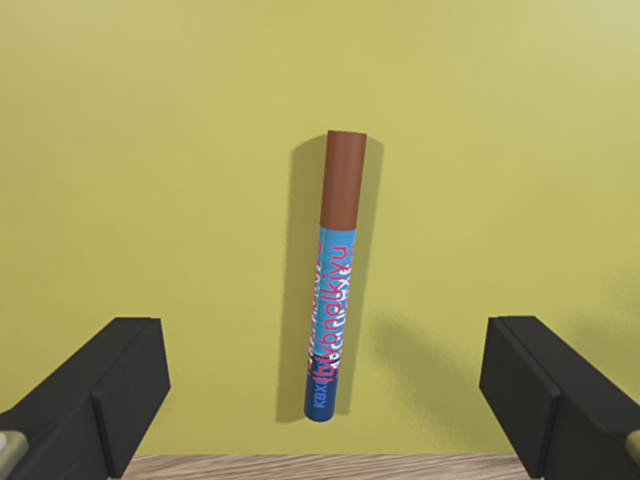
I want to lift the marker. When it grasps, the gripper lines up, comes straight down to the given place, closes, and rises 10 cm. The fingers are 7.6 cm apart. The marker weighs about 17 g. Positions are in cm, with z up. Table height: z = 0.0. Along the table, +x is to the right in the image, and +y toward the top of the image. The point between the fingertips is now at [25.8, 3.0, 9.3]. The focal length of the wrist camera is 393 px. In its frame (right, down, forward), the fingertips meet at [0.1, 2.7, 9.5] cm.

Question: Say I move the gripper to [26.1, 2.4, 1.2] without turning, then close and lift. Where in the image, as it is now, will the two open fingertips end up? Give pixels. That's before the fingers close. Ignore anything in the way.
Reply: [243, 258] and [416, 258]

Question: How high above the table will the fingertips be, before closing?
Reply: 1.2 cm

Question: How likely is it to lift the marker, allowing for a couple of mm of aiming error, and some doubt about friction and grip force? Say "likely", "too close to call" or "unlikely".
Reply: too close to call

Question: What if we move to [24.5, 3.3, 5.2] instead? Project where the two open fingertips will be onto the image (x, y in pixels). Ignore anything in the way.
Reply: [174, 273] and [399, 272]

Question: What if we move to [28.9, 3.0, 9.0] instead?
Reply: [297, 346] and [605, 345]

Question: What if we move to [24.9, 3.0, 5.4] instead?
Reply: [183, 285] and [410, 284]

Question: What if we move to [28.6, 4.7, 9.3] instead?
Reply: [282, 289] and [618, 288]
